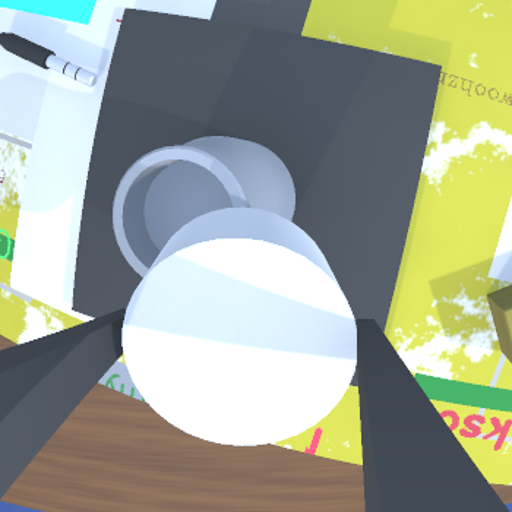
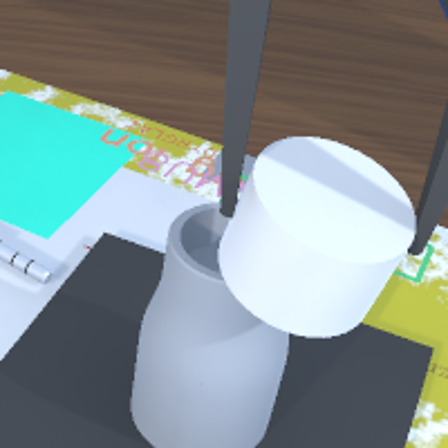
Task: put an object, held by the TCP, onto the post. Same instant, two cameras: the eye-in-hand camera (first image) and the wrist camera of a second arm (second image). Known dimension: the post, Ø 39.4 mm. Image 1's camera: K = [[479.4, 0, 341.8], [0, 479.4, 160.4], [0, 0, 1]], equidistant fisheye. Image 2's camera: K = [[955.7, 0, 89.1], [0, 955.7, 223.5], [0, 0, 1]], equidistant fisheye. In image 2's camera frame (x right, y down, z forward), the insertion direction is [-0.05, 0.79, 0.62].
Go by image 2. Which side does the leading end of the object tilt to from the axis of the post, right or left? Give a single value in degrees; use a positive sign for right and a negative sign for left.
-10.4

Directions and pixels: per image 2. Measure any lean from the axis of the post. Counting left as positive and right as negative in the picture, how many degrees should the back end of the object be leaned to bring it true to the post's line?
10.4°

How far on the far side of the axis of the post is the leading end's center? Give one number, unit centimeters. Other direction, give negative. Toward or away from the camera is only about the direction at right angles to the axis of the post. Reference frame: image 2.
-1.73

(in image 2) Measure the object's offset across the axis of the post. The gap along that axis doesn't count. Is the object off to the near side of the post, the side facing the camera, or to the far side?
near

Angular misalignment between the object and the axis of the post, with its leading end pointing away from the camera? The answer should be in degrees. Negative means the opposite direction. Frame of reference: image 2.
4.8

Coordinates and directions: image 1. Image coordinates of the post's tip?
[176, 220]

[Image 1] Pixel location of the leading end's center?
[242, 297]

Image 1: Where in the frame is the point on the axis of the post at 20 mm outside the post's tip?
[147, 231]

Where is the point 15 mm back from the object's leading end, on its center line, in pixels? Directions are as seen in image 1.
[241, 321]

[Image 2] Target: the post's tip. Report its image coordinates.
[233, 240]

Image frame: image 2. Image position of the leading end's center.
[295, 272]

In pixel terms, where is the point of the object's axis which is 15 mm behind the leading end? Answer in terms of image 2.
[315, 235]

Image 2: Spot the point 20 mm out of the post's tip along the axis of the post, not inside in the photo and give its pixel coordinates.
[244, 185]

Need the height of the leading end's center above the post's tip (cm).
0.72

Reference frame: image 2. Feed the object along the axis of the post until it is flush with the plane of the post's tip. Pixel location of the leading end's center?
[290, 291]

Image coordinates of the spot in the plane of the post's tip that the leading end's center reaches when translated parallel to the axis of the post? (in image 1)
[247, 289]

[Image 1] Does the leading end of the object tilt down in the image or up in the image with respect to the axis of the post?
Up
